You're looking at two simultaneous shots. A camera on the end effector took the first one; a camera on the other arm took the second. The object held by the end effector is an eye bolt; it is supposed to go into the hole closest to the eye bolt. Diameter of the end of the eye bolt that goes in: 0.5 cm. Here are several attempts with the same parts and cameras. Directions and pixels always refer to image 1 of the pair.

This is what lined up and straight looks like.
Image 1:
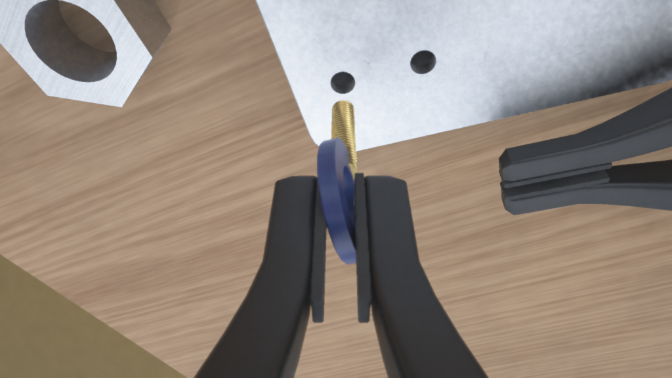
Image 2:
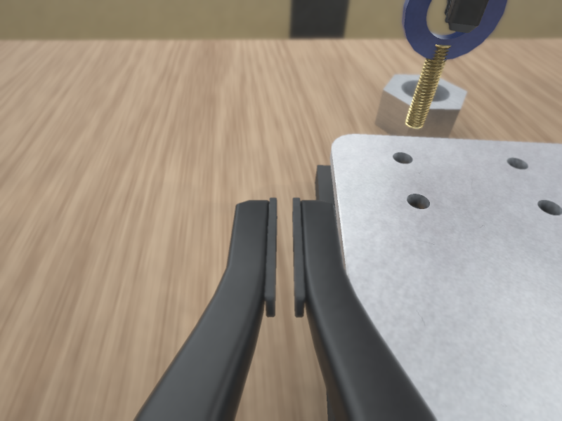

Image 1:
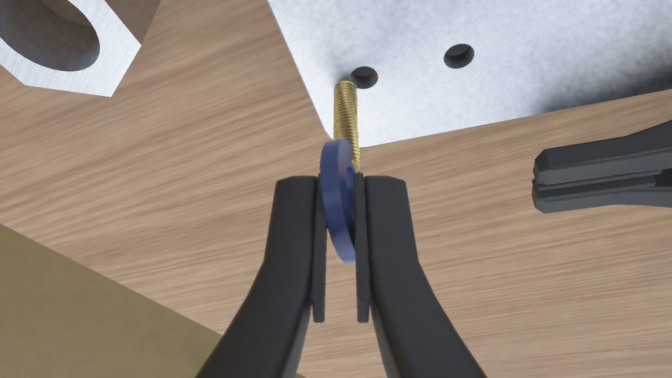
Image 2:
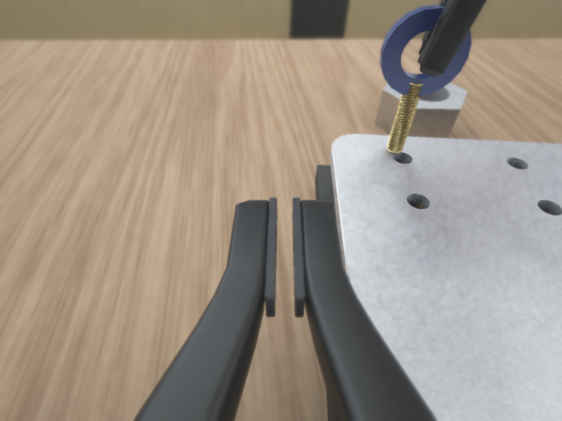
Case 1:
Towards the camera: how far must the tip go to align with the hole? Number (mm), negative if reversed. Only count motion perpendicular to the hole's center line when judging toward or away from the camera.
2.6
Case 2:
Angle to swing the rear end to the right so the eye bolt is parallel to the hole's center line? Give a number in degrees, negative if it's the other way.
0.0
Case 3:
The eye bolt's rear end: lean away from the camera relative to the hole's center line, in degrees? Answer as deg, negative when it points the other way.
0.0
